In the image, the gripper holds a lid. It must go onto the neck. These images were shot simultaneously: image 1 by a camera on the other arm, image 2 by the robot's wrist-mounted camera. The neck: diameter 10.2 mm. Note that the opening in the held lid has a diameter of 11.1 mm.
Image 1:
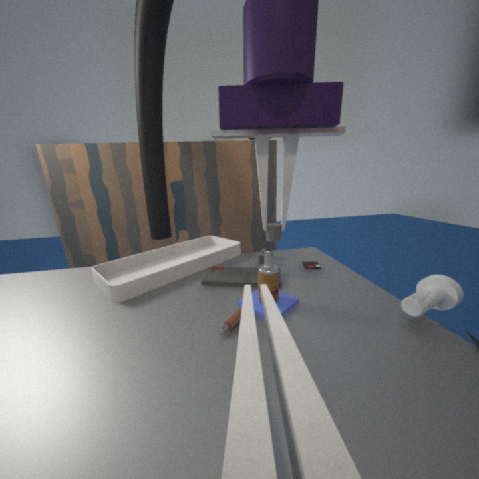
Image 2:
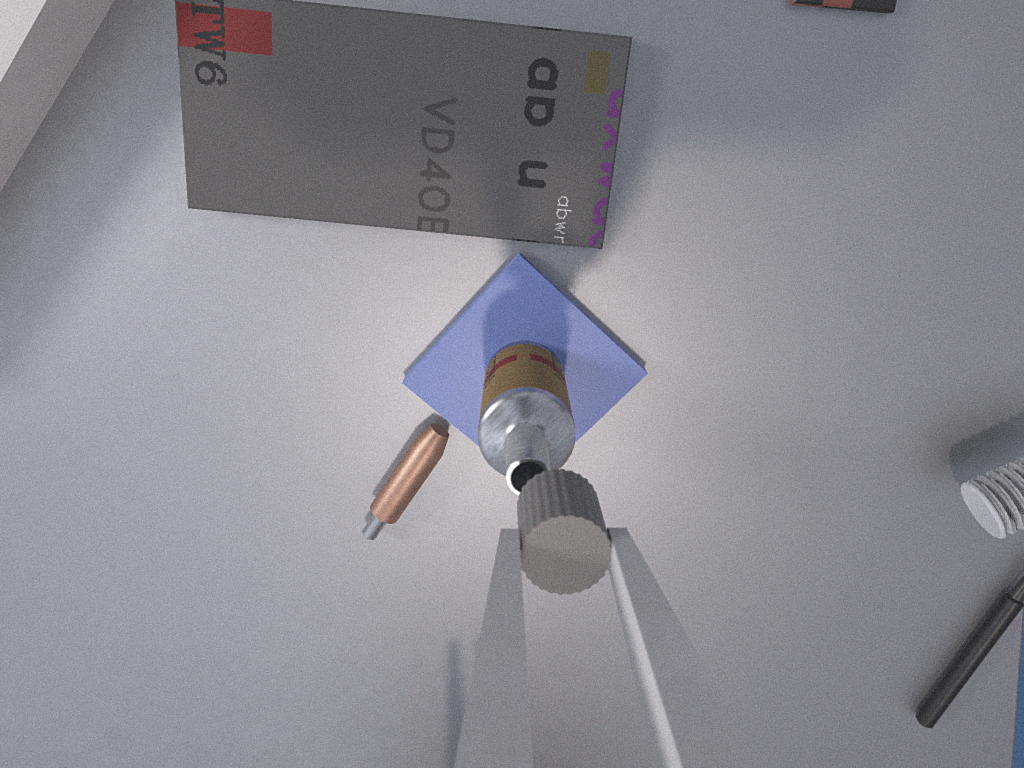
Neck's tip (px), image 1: [268, 250]
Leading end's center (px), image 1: [273, 240]
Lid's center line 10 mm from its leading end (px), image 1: [273, 231]
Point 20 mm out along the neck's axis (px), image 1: [268, 233]
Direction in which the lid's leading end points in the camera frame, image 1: [0.01, 0.96, 0.26]
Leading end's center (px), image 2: [557, 505]
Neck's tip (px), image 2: [528, 478]
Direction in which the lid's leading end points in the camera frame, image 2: [-0.02, -0.34, 0.94]
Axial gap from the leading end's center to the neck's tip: 12 mm
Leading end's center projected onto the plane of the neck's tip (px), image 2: [554, 477]
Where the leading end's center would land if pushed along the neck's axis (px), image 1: [273, 249]
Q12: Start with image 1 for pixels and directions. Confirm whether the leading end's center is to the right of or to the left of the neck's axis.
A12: Right
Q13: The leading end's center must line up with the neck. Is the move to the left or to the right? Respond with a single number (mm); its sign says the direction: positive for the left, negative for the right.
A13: 6
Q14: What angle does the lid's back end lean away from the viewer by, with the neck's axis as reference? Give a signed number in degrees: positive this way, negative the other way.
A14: 1
